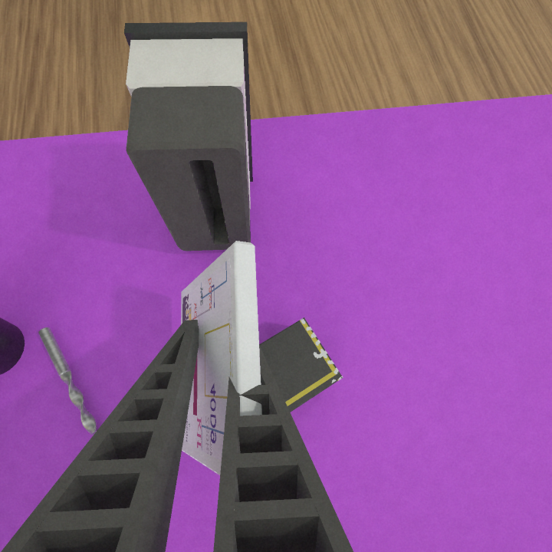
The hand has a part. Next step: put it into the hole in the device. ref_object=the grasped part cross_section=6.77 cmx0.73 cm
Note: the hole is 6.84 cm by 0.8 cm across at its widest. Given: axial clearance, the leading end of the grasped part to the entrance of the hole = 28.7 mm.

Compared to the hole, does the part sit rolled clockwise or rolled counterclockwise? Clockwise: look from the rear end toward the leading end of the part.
Clockwise
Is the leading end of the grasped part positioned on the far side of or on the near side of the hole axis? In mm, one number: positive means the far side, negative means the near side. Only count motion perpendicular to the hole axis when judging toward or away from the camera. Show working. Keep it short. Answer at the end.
Leading end at (211, 270), hole at (213, 211)
Gap along the axis ≈ 28.7 mm
Pushed straight in, it lands at (211, 205)
Its miss has a component of 5.3 px to the near side
Scale that way ≈ 1.2 px/mm
Offset = 5.3 / 1.2 = 4.4 mm
=> -4.4
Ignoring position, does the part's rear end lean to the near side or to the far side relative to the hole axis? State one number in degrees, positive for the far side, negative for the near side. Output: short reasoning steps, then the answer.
If it were straight, the part would be seen about 70° from end-on
It's seen about 73° from end-on
Its rear end leans 73 - 70 = 3° to the far side, so its leading end points to the near side
=> 3
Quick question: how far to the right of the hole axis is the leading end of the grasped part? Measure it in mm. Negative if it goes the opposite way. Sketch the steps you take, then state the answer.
Leading end at (211, 270), hole at (213, 211)
Gap along the axis ≈ 28.7 mm
Pushed straight in, it lands at (211, 205)
Its miss has a component of 1.8 px left
Scale that way ≈ 2.39 px/mm
Offset = 1.8 / 2.39 = 0.8 mm
=> -0.8
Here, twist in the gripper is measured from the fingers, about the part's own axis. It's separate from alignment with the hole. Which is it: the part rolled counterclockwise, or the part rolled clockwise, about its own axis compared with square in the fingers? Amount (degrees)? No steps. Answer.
Clockwise, 25°
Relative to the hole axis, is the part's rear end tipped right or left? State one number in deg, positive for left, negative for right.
-1
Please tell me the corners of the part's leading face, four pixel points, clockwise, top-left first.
(184, 289), (236, 240), (250, 242), (194, 289)
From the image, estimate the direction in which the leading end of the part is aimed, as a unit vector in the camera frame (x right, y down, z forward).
[-0.05, -0.96, 0.27]
